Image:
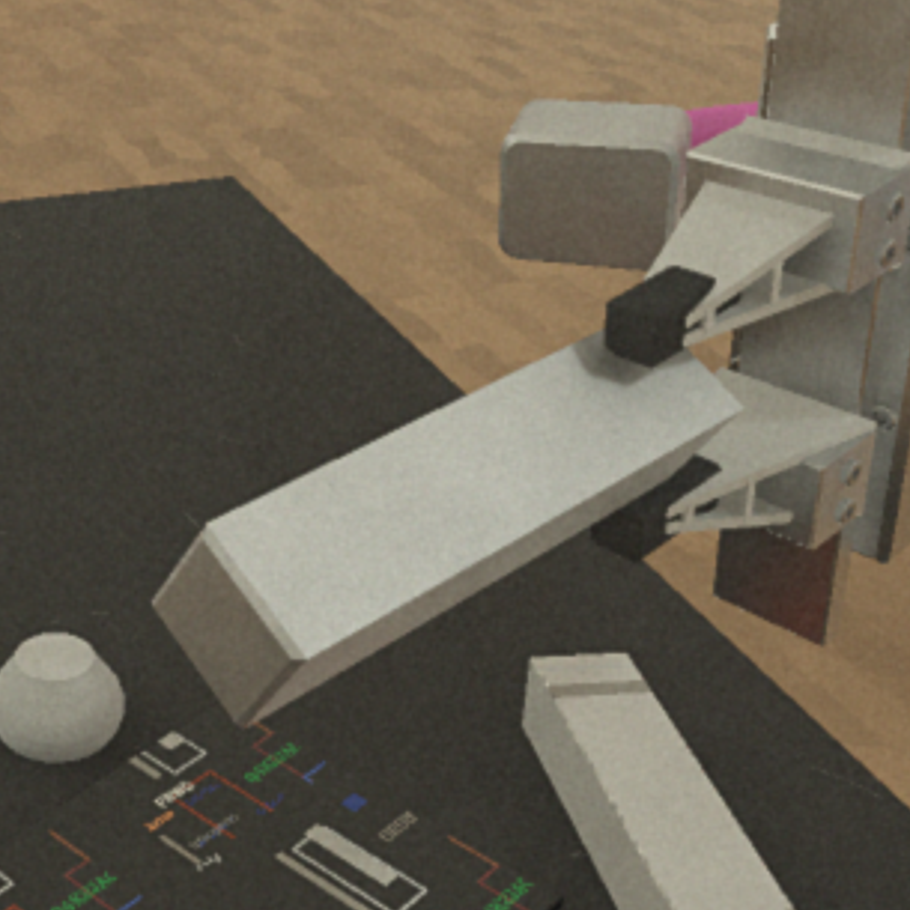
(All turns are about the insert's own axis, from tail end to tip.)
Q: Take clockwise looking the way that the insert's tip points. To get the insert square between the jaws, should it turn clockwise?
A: Yes
